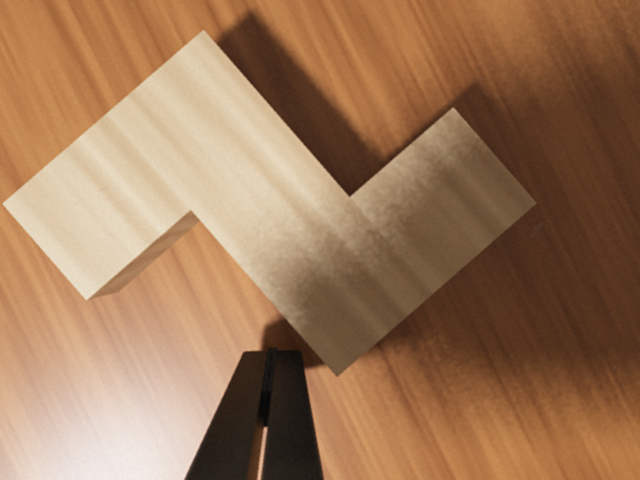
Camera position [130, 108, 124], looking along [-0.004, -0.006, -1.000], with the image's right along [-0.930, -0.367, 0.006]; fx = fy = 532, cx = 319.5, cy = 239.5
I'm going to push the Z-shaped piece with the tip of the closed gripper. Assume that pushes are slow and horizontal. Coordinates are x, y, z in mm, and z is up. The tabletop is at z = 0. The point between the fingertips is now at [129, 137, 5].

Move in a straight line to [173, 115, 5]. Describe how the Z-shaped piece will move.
It slides, and turns clockwise by about 20° (seen from above).

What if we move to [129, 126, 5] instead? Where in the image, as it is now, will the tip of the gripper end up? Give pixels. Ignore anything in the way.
[293, 314]

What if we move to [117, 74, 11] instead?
[429, 113]

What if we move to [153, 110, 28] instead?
[191, 198]
